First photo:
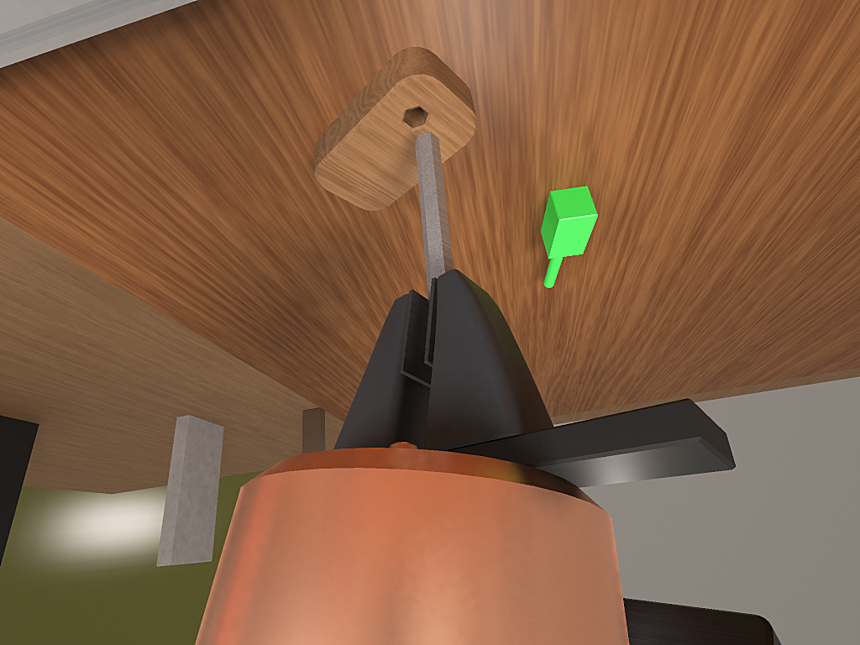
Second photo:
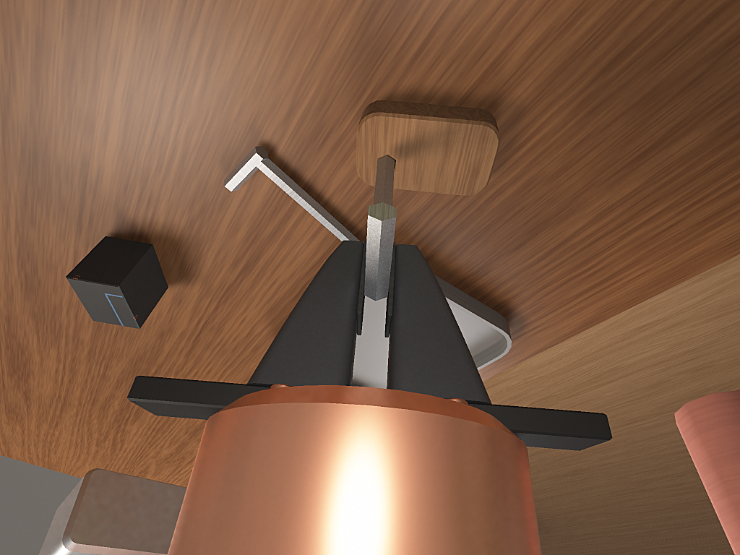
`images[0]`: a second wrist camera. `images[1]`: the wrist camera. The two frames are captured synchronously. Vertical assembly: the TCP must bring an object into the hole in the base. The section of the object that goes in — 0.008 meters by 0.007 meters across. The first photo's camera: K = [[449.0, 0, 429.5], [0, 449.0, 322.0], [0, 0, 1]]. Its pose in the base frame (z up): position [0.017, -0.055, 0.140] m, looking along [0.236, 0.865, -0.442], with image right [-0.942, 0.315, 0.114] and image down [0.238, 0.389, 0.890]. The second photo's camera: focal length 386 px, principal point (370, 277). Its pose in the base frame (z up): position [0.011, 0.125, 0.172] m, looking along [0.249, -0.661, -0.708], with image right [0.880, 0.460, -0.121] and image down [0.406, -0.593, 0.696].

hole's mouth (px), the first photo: (415, 119)
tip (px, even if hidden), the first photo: (426, 140)
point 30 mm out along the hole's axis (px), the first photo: (425, 188)
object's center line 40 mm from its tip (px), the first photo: (436, 242)
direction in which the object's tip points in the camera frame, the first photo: [-0.08, -0.91, 0.41]
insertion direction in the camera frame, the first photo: [-0.11, -0.89, 0.44]
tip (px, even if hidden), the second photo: (385, 163)
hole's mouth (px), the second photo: (387, 164)
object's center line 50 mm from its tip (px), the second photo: (380, 237)
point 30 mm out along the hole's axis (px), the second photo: (380, 202)
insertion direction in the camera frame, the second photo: [0.12, -0.70, 0.71]
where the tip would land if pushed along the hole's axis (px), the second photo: (387, 156)
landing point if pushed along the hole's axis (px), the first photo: (424, 125)
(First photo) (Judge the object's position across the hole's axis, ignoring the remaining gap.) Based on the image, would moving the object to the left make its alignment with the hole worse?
No
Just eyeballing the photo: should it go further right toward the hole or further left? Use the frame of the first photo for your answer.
It should go further left.
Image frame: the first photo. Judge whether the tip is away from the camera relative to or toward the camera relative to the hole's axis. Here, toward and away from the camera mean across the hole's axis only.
away
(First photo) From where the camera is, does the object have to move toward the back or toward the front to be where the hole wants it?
front
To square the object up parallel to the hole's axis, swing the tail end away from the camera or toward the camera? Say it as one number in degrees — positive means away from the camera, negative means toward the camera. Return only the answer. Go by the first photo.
-2
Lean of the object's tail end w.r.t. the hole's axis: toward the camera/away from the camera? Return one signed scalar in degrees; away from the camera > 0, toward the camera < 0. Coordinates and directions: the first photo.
2
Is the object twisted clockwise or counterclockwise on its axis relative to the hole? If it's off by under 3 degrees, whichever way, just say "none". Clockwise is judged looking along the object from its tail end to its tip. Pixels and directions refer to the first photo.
none
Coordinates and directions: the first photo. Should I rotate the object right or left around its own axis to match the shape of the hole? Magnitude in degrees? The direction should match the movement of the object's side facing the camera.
0 degrees
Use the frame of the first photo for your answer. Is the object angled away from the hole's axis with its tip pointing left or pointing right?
right
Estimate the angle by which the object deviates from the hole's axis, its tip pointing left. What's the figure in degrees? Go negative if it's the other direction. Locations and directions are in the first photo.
-2
